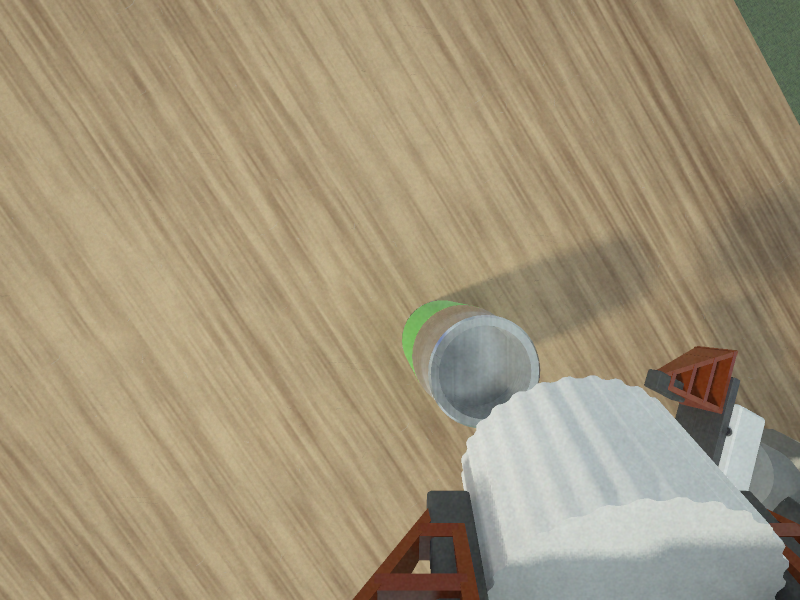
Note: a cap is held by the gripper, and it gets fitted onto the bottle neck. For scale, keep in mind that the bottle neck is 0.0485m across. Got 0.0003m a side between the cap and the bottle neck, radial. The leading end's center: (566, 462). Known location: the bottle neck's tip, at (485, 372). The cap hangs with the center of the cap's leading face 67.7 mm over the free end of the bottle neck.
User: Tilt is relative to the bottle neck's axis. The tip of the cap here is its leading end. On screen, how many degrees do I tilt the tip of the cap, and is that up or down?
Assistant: 23°, down
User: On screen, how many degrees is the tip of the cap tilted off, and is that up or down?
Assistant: 23°, up
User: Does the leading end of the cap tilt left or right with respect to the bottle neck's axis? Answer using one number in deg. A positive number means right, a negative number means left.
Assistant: +4
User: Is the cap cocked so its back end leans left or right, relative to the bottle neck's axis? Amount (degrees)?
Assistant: 4° left
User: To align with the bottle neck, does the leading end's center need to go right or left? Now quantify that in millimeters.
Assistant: 1.1 mm left
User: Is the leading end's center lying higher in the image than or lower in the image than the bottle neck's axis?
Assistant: Lower
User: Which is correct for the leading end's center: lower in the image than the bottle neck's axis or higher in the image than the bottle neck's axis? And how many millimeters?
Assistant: 8.4 mm lower
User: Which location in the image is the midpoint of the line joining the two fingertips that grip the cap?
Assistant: (586, 500)
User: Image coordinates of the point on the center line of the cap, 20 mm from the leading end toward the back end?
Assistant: (601, 537)
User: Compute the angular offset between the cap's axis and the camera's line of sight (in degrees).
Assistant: 50
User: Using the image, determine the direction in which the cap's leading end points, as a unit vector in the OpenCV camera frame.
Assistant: [0.00, -0.42, 0.91]
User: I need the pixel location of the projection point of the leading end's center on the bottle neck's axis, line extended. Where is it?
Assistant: (562, 430)
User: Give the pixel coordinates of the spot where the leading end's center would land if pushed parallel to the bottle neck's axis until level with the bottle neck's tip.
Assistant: (487, 392)
